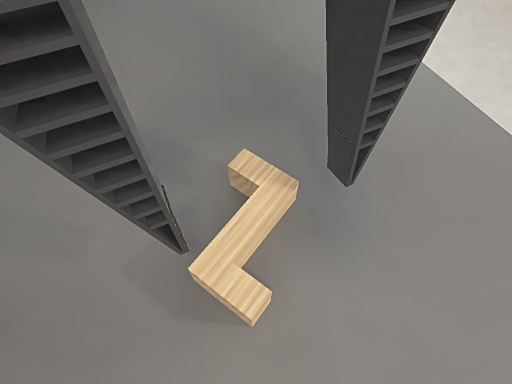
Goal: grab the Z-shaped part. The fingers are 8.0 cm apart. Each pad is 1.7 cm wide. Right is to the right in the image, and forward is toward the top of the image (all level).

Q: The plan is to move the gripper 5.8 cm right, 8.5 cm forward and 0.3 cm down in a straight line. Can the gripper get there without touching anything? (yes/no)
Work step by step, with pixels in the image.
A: Path of the gripper's tip: (264, 205) to (357, 86)
Height above the table: 2.9 cm to 2.6 cm
Nothing is in the way.
Answer: yes
